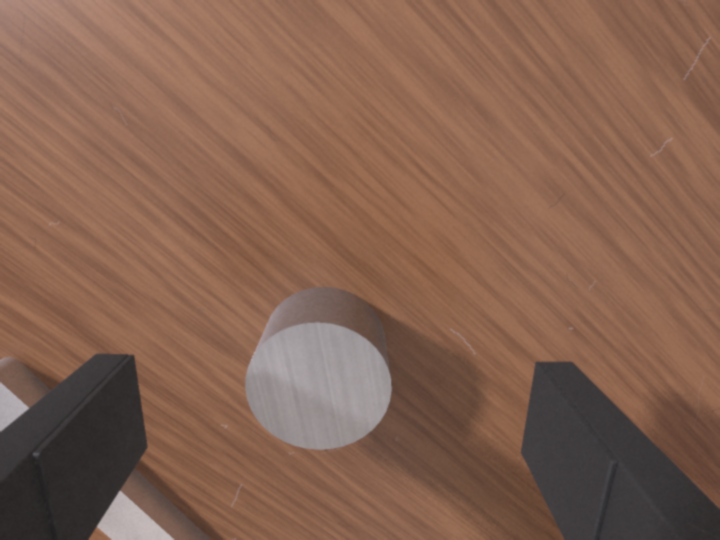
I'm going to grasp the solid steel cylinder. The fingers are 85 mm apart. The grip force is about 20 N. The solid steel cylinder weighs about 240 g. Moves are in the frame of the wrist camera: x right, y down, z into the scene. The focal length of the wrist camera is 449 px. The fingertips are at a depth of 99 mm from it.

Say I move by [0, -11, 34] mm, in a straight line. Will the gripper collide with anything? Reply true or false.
false

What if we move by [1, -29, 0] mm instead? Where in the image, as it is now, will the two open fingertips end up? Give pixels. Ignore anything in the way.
[147, 270] and [532, 278]

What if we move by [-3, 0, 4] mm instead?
[139, 396] and [508, 402]
